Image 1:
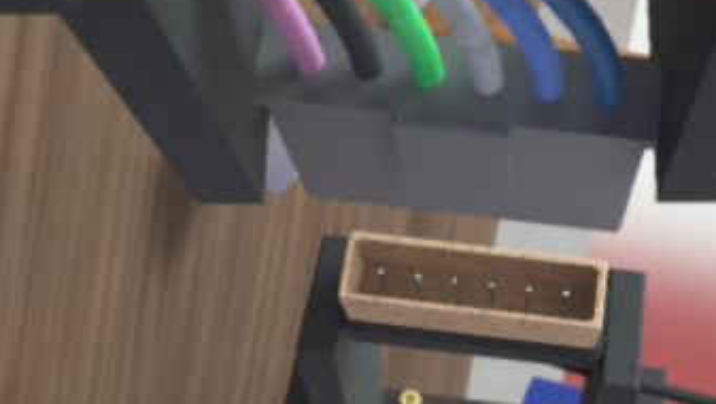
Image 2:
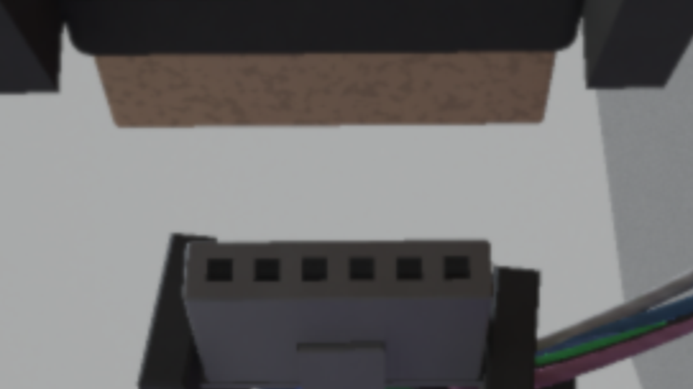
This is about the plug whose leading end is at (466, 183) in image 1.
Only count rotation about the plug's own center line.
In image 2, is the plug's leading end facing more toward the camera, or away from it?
Toward

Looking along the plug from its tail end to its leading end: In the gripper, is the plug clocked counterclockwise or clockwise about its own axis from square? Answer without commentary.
Clockwise

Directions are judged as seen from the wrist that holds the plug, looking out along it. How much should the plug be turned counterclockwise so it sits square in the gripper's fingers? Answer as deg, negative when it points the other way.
7

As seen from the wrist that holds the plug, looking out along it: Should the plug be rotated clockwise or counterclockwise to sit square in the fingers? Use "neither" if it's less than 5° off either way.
Counterclockwise
